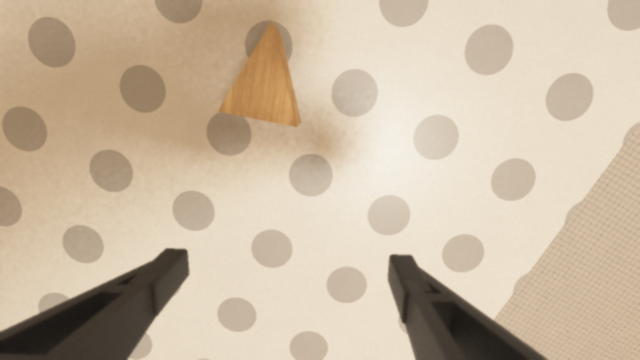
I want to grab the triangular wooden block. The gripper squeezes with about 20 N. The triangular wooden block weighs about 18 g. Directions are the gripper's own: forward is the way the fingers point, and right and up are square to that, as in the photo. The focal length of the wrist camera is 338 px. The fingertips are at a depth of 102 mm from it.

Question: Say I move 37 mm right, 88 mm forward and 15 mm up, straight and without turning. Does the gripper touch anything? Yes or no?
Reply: No

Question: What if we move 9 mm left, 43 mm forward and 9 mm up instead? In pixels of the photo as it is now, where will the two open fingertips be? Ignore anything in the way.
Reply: (207, 193) and (350, 197)
